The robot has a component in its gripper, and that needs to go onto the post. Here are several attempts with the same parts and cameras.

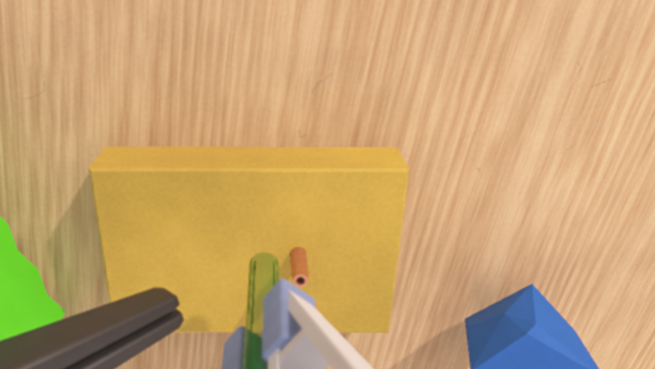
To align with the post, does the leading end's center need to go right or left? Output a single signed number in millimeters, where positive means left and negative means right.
-8.5
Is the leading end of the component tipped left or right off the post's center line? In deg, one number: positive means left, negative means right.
0.0
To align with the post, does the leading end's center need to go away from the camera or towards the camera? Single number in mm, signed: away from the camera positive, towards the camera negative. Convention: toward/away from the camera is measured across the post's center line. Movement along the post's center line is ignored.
5.9

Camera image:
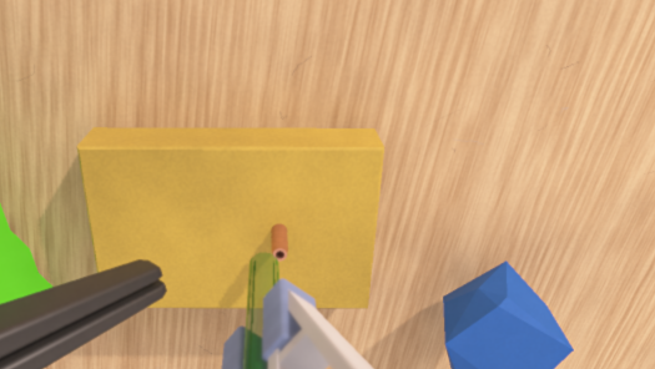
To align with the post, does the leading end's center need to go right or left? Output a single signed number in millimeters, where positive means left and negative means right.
-3.9
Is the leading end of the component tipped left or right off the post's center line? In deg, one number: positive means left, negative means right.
0.0
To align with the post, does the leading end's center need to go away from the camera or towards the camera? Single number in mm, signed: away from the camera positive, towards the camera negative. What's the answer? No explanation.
3.0

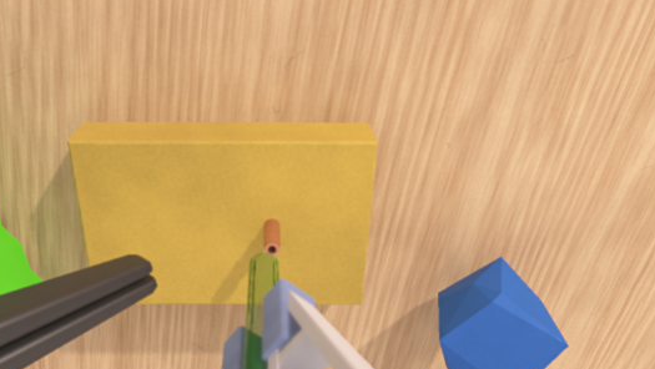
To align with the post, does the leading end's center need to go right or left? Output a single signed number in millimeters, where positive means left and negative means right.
-1.9
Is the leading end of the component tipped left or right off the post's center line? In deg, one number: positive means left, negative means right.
0.0
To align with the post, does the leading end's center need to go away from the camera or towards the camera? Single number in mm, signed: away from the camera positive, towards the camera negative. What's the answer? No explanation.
1.3
